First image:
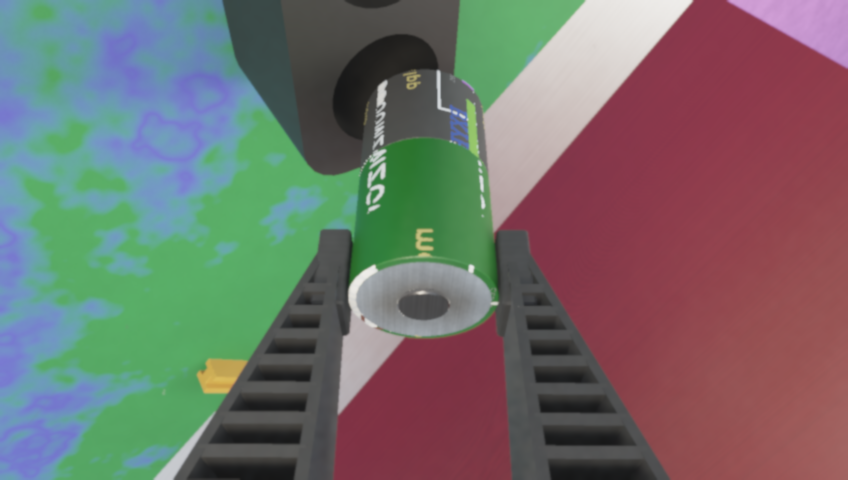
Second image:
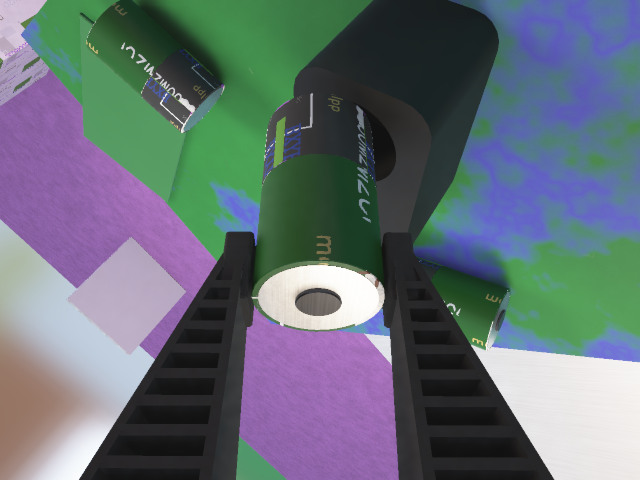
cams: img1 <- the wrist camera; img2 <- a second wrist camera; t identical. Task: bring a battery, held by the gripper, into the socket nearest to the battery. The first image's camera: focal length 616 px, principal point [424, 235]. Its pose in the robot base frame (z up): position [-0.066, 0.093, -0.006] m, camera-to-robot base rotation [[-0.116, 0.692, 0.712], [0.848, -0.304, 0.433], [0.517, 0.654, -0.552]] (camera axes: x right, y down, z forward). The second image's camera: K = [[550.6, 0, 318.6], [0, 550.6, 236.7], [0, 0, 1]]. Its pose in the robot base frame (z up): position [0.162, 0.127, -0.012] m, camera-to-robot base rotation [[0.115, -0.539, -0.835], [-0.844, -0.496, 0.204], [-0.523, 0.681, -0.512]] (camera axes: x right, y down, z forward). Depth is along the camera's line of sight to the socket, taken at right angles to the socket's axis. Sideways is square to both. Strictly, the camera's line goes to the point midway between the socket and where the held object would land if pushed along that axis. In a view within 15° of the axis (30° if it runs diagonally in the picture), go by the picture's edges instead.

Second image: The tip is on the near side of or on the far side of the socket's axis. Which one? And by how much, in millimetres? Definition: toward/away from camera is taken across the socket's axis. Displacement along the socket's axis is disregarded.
Near side, 2.6 mm

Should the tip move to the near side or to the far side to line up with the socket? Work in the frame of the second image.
Far side

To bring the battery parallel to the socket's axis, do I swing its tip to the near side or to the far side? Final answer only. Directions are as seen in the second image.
Near side

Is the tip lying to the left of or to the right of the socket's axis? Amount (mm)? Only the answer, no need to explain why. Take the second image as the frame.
Left, 9.1 mm

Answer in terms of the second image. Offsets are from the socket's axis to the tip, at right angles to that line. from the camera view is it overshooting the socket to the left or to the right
to the left

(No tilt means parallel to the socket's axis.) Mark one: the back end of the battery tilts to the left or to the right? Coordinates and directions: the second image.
right

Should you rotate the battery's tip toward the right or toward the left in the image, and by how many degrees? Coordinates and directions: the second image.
Toward the right, 26.5°
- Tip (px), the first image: [424, 117]
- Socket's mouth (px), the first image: [387, 90]
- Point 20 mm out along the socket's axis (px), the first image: [424, 131]
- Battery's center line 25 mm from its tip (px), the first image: [424, 182]
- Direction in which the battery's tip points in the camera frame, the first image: [0.00, -0.78, 0.62]
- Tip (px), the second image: [319, 135]
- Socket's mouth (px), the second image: [350, 142]
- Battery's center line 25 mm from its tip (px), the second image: [318, 193]
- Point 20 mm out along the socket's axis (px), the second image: [318, 180]
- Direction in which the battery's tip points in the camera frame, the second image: [0.00, -0.78, 0.62]
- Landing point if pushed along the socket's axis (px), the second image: [332, 120]
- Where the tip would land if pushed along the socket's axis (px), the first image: [409, 101]

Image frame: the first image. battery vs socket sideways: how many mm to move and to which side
2.4 mm, left

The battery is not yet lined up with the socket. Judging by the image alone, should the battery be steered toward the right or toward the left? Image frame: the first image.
Toward the left
